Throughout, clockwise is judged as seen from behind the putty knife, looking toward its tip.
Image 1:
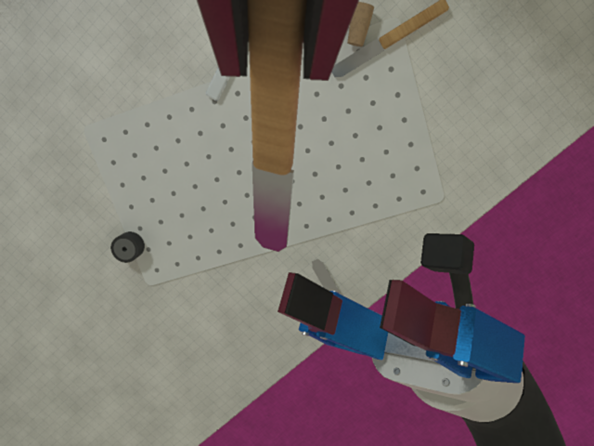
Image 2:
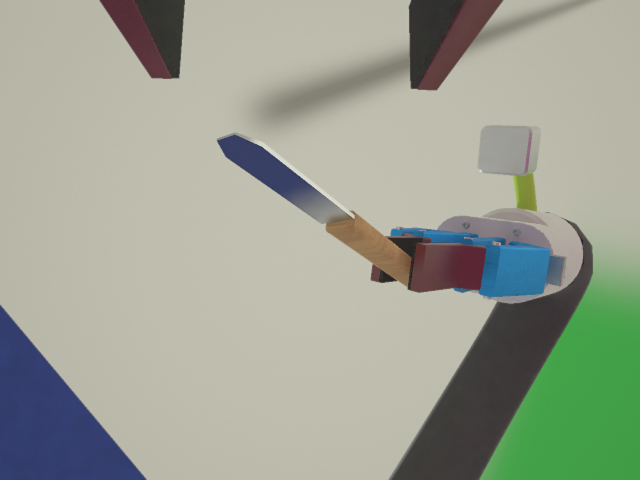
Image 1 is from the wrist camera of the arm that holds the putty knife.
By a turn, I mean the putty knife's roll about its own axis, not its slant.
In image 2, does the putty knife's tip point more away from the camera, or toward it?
Toward
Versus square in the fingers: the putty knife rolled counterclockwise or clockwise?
Clockwise
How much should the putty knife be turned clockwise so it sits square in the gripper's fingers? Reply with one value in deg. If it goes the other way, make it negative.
-16
